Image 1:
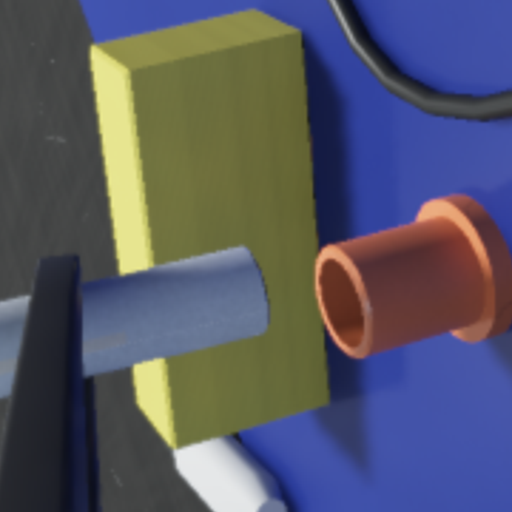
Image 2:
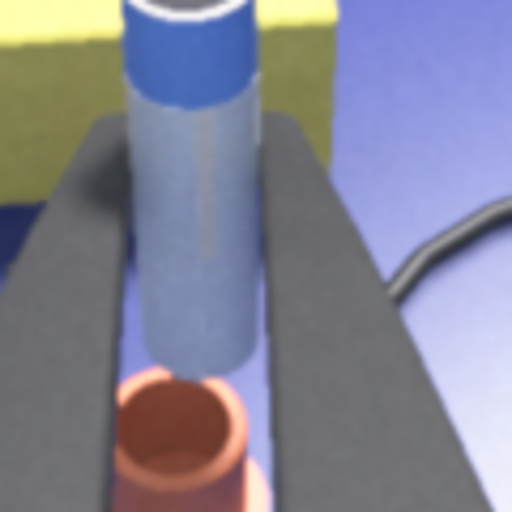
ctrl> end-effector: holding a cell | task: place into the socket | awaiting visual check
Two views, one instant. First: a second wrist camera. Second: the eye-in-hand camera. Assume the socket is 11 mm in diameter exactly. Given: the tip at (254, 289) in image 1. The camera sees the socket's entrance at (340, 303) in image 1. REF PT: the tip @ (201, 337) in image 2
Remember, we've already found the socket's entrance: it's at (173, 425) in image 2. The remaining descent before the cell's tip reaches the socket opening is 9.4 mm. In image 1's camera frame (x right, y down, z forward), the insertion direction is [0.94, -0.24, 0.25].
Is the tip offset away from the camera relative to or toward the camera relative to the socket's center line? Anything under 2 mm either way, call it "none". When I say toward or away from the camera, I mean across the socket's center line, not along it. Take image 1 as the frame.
none

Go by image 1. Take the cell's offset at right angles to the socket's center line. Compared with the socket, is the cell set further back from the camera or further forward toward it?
Further back

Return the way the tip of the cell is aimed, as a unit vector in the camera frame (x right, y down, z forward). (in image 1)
[0.96, -0.21, 0.19]

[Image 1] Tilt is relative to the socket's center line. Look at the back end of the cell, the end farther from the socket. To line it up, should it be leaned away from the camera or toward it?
Toward it

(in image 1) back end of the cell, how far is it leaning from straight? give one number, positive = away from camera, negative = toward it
+3°

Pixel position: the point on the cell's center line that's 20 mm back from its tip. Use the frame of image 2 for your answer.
(195, 187)

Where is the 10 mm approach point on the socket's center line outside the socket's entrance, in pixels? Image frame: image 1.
(263, 325)

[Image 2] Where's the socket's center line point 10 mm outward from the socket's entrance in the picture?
(169, 366)

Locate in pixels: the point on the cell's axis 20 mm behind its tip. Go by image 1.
(90, 328)

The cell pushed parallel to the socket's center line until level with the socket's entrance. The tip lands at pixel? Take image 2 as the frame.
(203, 393)

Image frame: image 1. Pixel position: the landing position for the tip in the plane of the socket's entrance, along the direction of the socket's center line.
(326, 269)

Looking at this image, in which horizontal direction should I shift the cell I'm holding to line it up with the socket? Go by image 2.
To the left.

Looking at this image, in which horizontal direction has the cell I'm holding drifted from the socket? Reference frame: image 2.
To the right.
